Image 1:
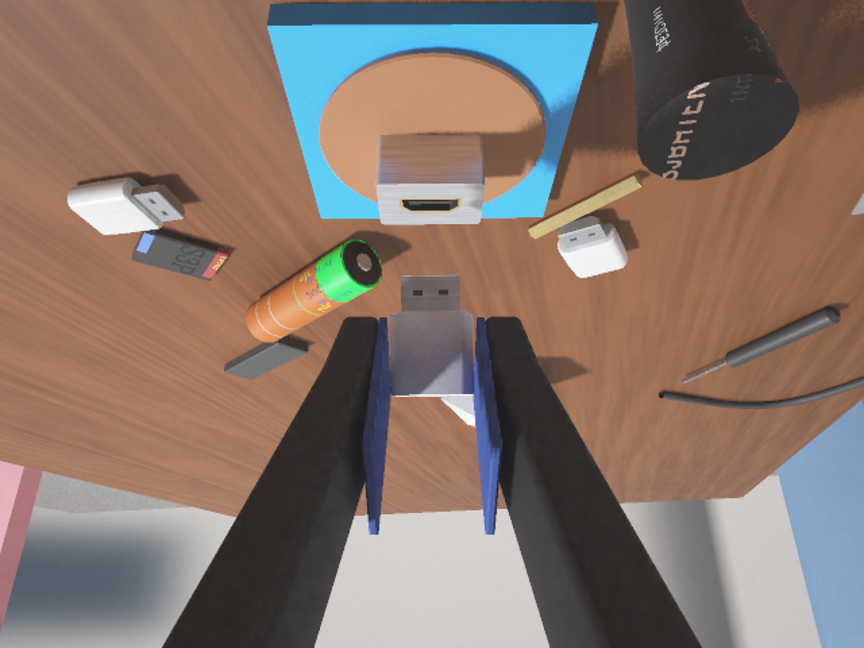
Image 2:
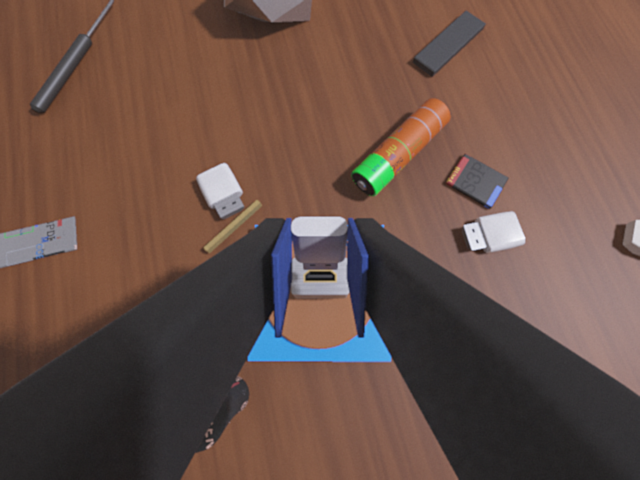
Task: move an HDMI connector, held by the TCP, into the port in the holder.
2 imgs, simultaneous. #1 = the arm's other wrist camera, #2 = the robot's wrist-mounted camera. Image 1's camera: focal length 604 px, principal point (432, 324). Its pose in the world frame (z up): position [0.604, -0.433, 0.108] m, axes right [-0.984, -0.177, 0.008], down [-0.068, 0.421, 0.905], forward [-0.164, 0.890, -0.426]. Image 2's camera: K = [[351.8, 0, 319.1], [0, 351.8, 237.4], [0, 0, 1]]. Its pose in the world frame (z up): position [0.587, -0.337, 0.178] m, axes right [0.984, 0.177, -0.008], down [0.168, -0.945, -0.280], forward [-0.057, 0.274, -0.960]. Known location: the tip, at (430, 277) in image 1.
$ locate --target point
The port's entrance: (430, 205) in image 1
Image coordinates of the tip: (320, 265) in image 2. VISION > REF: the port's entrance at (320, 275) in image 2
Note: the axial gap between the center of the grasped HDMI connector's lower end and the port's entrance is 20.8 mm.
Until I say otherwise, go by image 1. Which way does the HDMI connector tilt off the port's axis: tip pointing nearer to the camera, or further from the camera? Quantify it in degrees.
nearer, 16 degrees
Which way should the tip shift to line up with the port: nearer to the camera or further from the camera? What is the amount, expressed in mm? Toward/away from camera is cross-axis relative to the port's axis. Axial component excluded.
nearer, 0.7 mm
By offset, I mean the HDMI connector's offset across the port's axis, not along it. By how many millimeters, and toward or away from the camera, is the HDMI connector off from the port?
0.7 mm away from the camera.
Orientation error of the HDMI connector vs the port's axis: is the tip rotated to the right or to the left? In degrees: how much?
0 degrees
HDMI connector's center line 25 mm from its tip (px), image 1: (432, 380)
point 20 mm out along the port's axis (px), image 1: (431, 272)
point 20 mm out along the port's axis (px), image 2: (320, 267)
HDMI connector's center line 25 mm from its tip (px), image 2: (319, 231)
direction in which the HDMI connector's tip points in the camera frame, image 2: [0.02, 0.54, 0.84]
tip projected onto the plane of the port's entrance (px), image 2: (320, 274)
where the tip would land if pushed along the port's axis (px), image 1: (429, 206)
